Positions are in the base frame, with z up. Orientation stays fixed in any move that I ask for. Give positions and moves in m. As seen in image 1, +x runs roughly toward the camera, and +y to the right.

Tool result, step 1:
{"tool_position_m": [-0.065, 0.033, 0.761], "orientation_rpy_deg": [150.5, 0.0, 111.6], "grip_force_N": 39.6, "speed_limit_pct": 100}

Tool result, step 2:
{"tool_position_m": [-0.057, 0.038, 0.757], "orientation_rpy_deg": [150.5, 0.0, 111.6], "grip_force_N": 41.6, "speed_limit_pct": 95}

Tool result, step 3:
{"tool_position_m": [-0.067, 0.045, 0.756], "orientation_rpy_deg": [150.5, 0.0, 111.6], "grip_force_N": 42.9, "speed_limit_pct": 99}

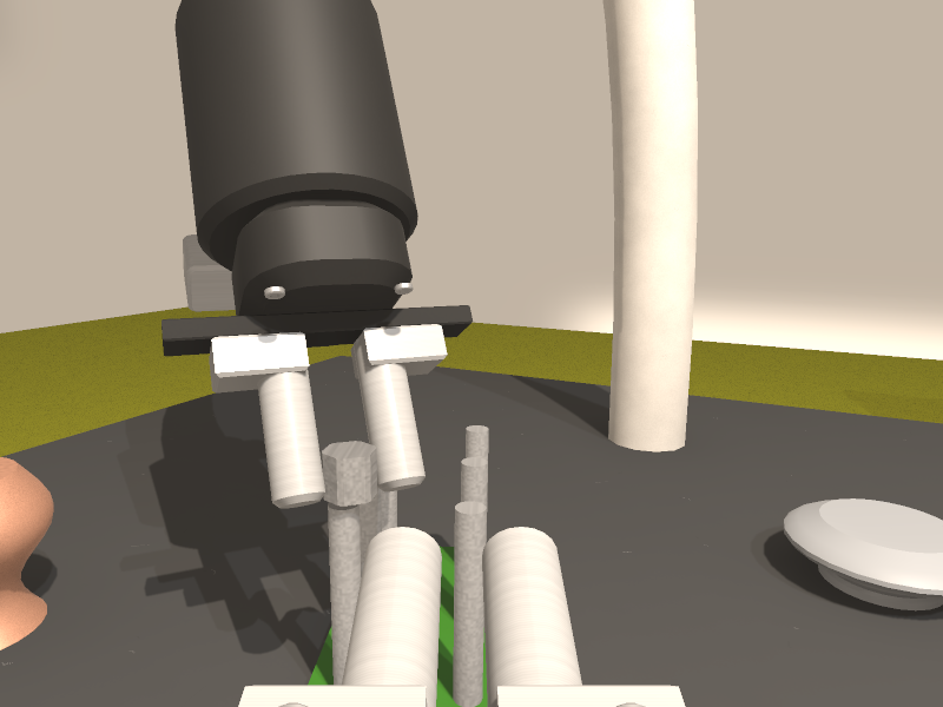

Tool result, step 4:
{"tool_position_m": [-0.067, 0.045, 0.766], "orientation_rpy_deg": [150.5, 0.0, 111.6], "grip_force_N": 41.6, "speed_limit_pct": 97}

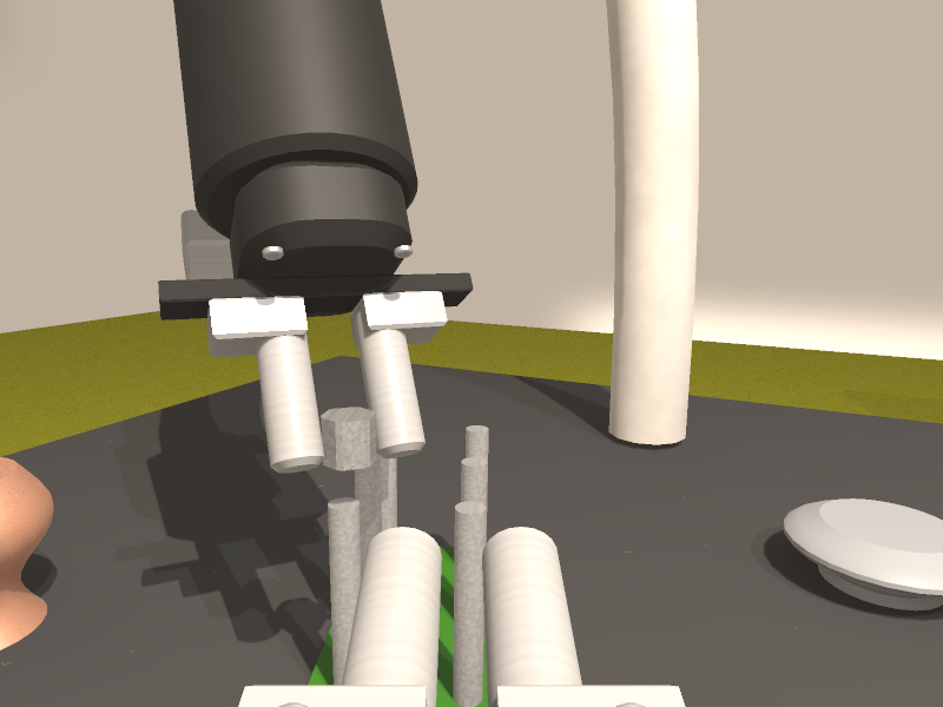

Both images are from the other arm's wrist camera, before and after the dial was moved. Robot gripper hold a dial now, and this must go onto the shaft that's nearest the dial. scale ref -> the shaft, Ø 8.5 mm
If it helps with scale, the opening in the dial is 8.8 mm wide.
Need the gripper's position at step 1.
[-0.065, 0.033, 0.761]
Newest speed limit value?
97%
